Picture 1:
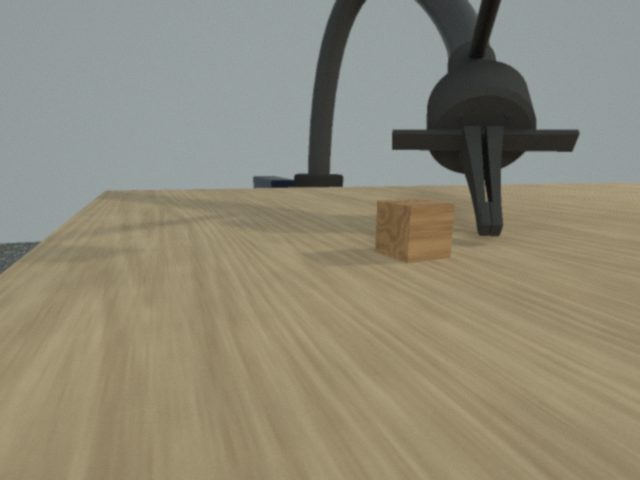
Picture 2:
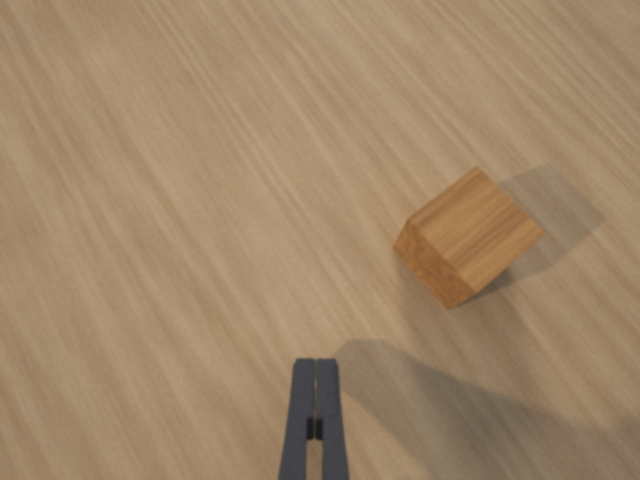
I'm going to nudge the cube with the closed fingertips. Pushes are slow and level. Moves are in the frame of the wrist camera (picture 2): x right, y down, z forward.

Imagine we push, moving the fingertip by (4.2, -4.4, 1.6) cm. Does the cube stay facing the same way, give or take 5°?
No

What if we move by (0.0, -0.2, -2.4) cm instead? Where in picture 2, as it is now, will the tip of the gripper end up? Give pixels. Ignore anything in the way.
(314, 388)

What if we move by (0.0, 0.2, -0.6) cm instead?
(315, 381)

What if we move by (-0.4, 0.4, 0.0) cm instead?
(302, 383)

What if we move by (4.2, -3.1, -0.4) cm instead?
(454, 270)
